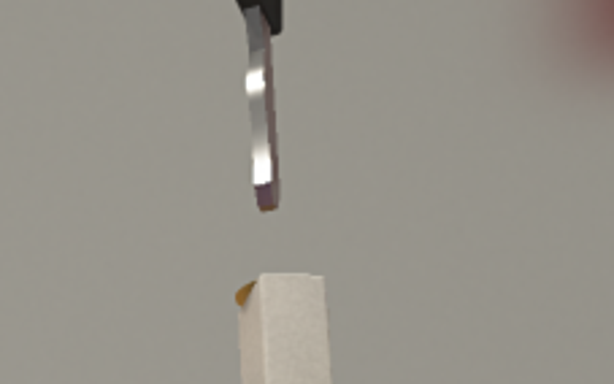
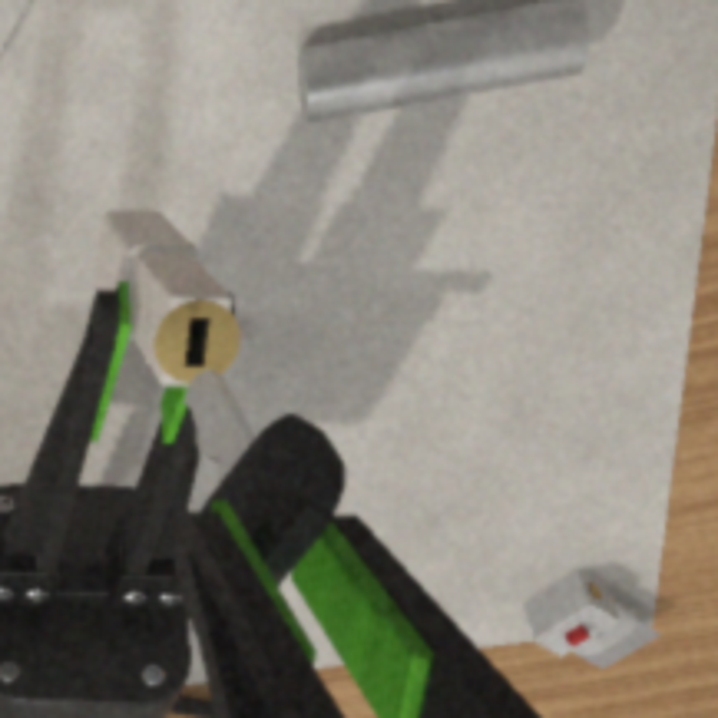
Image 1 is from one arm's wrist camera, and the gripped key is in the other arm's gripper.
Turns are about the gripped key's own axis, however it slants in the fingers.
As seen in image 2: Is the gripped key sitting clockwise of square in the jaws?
Yes
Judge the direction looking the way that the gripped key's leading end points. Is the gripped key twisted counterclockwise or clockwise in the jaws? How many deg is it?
28 deg clockwise
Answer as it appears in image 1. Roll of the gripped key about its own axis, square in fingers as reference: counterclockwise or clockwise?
Counterclockwise
